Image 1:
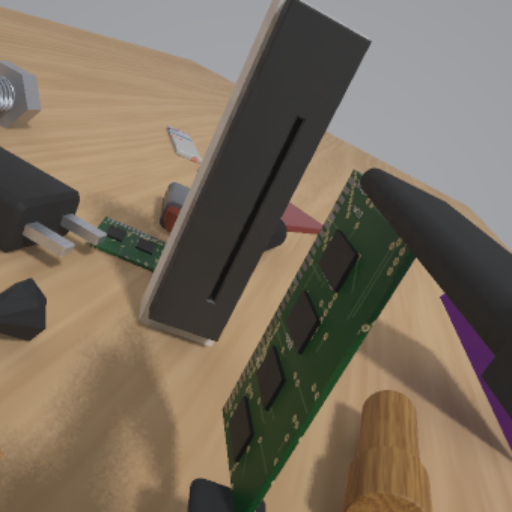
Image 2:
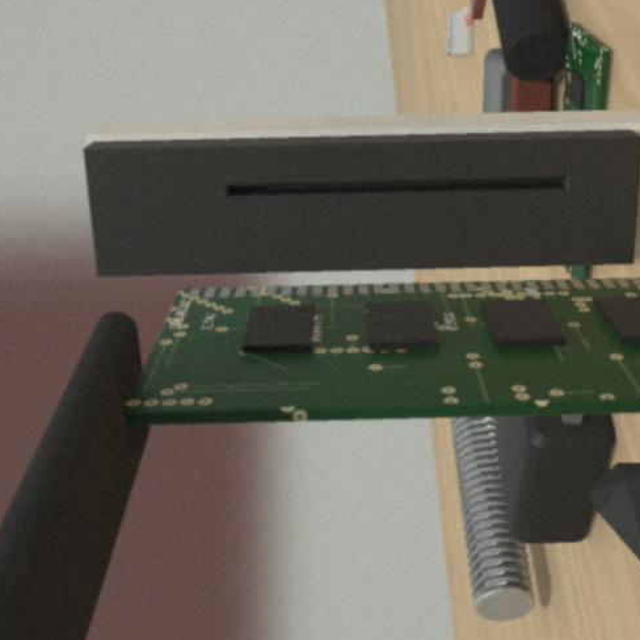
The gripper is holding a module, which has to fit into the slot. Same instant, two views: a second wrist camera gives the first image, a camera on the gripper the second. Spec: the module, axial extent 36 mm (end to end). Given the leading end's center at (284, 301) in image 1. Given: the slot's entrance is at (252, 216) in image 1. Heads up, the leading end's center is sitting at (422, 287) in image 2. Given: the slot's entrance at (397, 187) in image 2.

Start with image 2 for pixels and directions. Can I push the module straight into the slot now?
Yes. It's lined up and straight, so guide it straight in.
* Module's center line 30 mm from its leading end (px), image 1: (314, 380)
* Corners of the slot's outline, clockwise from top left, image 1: (296, 120), (302, 123), (214, 300), (209, 298)
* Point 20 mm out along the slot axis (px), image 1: (261, 239)
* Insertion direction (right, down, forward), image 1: [-0.13, -0.46, 0.88]
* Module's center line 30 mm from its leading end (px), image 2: (447, 386)
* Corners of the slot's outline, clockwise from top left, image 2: (232, 186), (562, 179), (561, 189), (232, 196)
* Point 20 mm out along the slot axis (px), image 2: (404, 215)
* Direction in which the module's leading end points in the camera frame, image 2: [-0.02, -0.31, 0.95]
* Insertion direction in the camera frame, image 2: [-0.01, -0.30, 0.95]
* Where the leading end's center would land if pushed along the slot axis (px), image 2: (397, 187)
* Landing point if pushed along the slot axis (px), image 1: (253, 216)

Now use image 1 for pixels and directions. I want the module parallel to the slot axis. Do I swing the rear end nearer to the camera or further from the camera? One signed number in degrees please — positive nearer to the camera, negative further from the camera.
0
